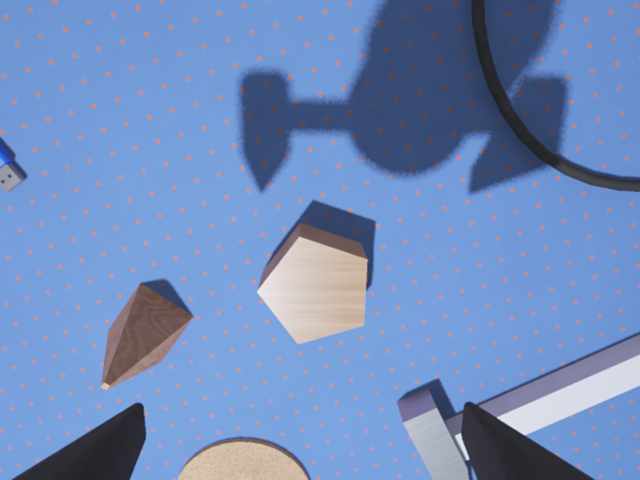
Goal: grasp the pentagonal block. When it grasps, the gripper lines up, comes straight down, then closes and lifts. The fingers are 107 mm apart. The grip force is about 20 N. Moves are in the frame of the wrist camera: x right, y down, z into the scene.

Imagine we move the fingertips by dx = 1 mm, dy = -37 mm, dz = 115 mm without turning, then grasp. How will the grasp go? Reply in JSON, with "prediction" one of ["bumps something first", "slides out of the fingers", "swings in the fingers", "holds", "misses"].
{"prediction": "holds"}

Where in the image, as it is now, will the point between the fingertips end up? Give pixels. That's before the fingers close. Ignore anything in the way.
(313, 281)

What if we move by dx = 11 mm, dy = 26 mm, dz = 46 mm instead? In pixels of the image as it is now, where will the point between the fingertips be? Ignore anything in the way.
(334, 440)

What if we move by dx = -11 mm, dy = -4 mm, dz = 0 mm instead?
(272, 408)

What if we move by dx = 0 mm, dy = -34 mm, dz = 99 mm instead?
(310, 290)

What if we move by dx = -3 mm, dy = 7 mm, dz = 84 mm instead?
(304, 374)

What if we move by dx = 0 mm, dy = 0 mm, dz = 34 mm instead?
(308, 389)

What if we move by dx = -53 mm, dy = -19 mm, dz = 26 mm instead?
(172, 347)

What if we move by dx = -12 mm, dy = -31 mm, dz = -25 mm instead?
(262, 342)
